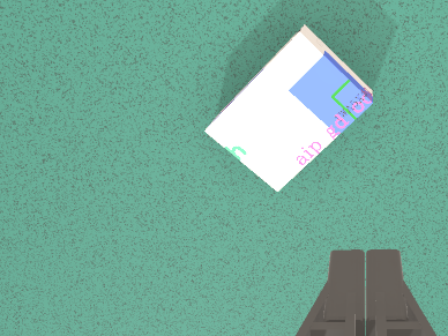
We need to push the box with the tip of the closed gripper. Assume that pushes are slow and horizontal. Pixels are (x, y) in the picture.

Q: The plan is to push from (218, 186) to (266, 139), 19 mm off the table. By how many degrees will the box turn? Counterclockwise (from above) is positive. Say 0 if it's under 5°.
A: 0
